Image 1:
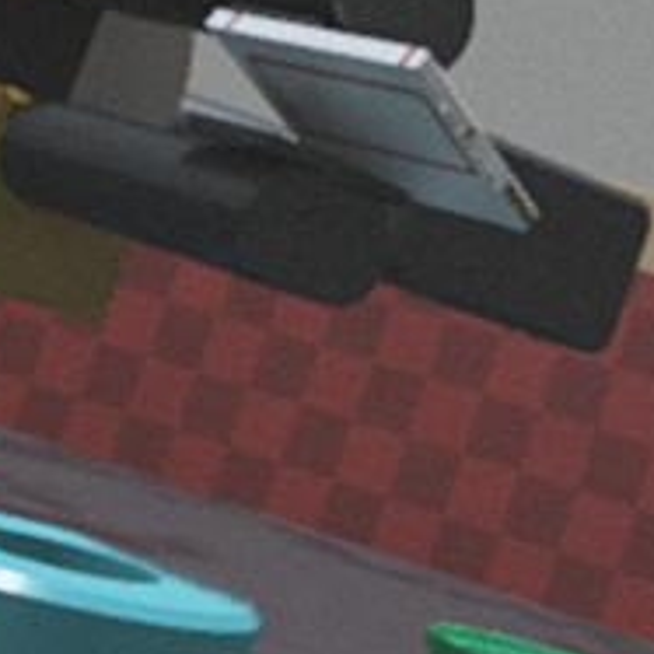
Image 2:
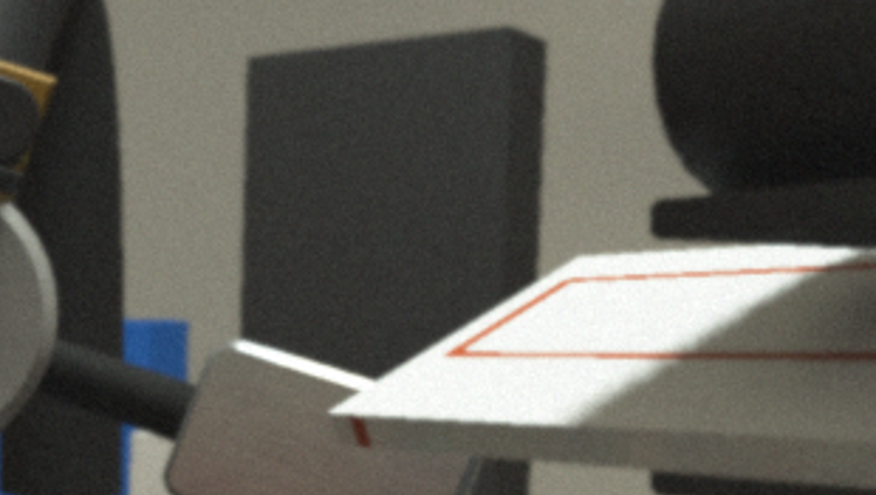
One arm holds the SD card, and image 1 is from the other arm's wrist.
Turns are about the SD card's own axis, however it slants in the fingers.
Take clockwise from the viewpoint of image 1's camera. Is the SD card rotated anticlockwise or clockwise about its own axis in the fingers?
Clockwise
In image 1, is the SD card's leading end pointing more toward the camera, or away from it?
Toward
